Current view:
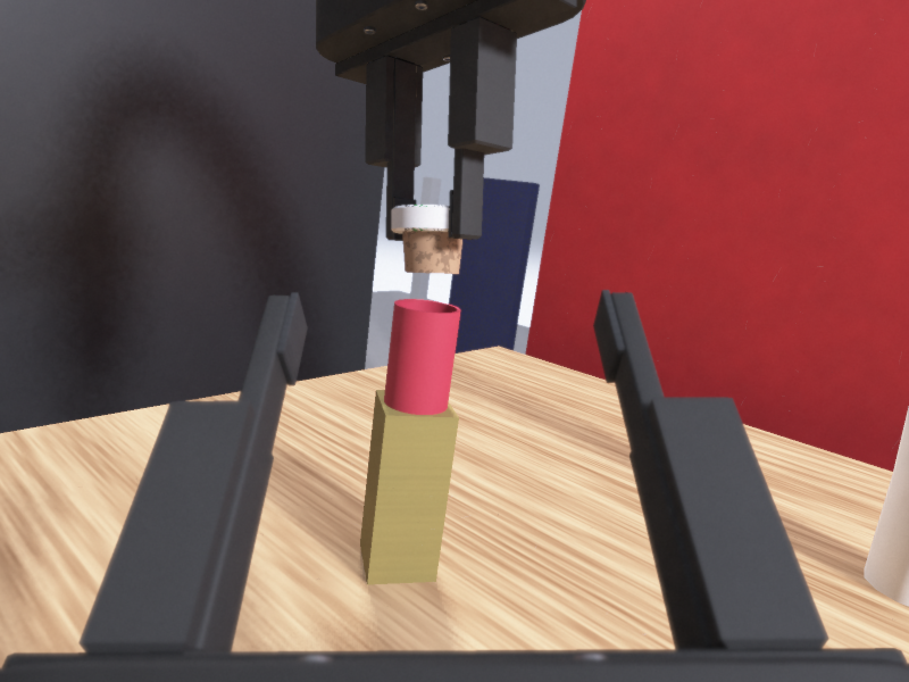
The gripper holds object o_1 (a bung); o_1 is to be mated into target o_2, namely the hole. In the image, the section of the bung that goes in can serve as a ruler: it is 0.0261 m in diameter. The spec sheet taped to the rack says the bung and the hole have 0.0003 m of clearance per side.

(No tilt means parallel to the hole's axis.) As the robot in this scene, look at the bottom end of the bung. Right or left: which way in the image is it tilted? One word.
right

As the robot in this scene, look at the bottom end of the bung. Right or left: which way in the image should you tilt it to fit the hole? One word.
left

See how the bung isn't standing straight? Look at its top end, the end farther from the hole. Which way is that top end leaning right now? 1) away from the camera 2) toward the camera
1
